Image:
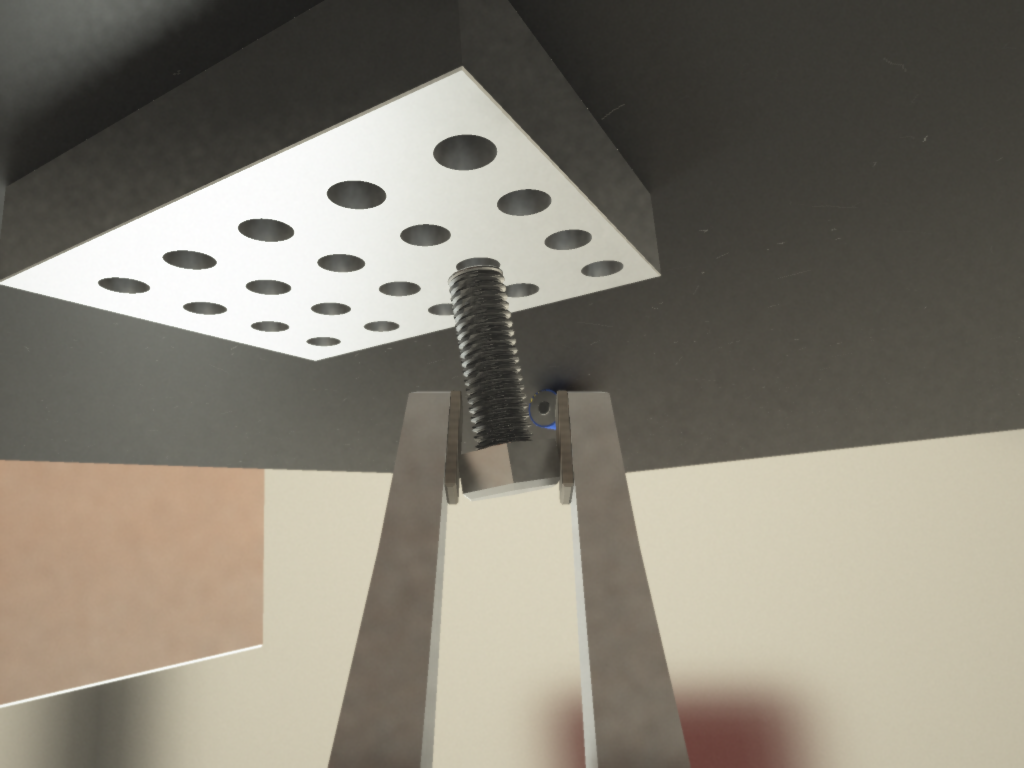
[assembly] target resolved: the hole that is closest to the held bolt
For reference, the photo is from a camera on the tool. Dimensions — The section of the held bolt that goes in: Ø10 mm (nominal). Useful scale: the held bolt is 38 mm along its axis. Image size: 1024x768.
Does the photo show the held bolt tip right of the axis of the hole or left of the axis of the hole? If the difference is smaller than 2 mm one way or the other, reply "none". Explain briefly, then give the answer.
Tip at [475, 275], hole at [465, 153]
Gap along the axis ≈ 19.7 mm
Pushed straight in, it lands at [468, 172]
Its miss has a component of 1.9 px right
Scale that way ≈ 5.73 px/mm
Offset = 1.9 / 5.73 = 0.3 mm
Final answer: none

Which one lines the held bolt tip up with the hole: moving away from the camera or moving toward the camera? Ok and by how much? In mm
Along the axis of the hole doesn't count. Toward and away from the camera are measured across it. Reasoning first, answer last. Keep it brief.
Tip at [475, 275], hole at [465, 153]
Gap along the axis ≈ 19.7 mm
Pushed straight in, it lands at [468, 172]
Its miss has a component of 19.7 px away from the camera
Scale that way ≈ 3.12 px/mm
Offset = 19.7 / 3.12 = 6.3 mm
Final answer: 6.3 mm toward

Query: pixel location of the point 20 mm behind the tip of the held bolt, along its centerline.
[494, 387]

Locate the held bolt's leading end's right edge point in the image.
[502, 271]

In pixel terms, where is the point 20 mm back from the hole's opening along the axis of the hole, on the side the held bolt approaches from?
[472, 263]

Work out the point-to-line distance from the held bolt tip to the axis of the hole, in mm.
6.3
